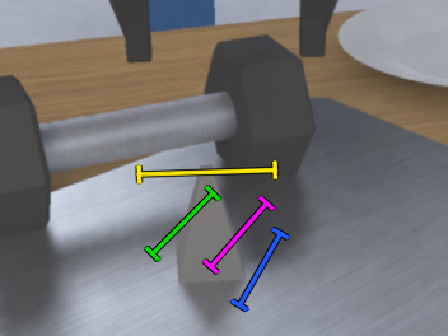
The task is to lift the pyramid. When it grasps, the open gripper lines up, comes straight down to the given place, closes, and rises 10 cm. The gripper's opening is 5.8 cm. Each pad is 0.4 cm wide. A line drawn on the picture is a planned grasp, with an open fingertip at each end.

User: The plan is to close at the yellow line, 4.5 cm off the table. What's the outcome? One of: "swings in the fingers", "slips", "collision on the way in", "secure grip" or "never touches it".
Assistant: secure grip
